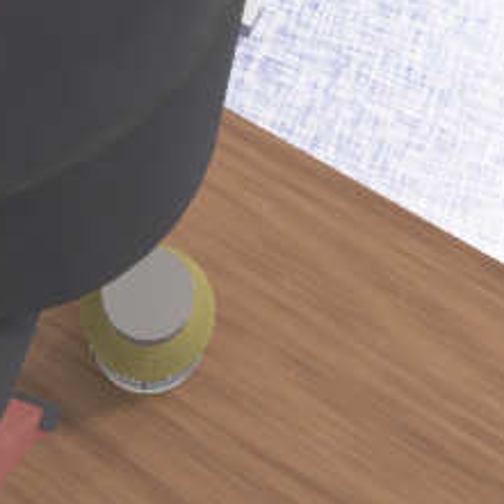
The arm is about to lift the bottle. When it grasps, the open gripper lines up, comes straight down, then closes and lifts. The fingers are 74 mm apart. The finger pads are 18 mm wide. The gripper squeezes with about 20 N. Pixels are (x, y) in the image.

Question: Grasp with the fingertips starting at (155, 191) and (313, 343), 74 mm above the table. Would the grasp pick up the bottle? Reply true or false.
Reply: false
